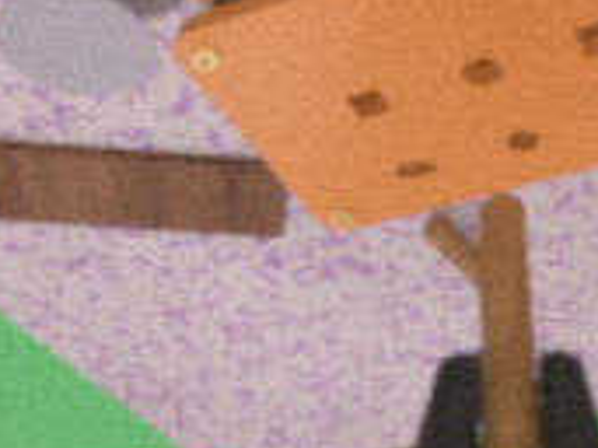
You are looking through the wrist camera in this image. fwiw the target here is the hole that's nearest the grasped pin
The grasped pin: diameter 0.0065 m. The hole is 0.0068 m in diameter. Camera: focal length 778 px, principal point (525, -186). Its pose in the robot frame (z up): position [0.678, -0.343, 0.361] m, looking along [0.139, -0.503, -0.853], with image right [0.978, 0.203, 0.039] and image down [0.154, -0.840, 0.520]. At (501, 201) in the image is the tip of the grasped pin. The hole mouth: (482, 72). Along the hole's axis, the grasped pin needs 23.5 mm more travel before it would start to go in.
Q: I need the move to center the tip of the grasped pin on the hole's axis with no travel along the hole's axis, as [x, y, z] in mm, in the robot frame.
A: [-2.6, -1.4, 0.0]

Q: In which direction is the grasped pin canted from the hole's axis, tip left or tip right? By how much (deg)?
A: Left, 1.8°

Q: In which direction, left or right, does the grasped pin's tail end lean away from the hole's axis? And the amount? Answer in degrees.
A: Right, 1.8°

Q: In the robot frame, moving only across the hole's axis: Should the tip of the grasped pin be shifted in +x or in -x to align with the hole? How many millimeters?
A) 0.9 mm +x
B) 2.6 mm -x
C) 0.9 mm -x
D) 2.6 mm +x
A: B

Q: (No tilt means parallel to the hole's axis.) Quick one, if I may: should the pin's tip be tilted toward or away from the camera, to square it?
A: Toward

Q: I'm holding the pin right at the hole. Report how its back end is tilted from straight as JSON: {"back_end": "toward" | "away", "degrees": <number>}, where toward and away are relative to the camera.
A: {"back_end": "toward", "degrees": 2.8}

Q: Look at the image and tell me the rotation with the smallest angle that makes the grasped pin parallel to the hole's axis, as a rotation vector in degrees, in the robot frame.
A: [3, -1, 0]

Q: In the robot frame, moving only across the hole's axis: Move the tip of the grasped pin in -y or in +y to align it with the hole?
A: -y

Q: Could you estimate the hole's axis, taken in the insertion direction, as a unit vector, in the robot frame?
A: [0.00, 0.00, -1.00]

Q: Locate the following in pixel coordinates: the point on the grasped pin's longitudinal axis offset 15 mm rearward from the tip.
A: (506, 312)

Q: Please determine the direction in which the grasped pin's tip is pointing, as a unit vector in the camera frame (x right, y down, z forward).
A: [-0.07, -0.48, 0.88]

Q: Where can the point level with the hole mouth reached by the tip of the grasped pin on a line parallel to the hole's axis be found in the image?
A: (499, 68)

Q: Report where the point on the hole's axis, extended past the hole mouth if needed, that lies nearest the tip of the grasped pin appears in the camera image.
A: (481, 206)
